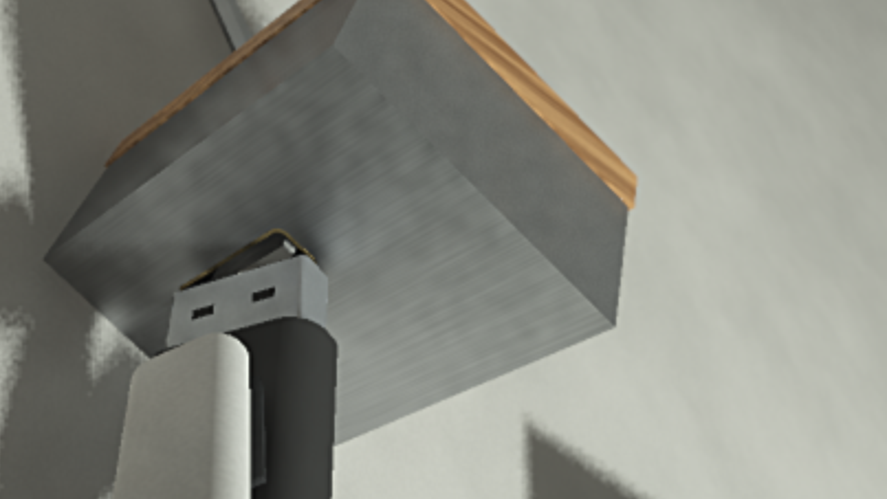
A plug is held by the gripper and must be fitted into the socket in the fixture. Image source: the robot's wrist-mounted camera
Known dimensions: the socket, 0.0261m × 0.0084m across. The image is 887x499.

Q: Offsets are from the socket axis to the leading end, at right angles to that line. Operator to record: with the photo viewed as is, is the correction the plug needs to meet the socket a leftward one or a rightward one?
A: Leftward
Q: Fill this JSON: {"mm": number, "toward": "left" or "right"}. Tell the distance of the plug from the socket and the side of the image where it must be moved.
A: {"mm": 1.1, "toward": "left"}
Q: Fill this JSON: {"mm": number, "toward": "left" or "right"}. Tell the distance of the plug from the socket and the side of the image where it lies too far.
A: {"mm": 1.1, "toward": "right"}
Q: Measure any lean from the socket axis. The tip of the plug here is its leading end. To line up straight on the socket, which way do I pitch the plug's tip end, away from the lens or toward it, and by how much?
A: Away from the lens, 5°
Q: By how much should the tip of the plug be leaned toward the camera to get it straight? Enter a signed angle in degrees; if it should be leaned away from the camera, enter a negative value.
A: -5°
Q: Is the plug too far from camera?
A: No
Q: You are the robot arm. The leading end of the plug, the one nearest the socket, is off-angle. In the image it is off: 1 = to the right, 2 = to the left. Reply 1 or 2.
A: 2
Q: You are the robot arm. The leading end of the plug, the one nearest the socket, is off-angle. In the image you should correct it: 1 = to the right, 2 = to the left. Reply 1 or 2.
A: 1
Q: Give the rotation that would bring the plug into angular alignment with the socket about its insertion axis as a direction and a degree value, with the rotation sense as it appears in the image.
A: anticlockwise 17 deg
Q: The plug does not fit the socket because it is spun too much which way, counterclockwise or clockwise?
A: clockwise
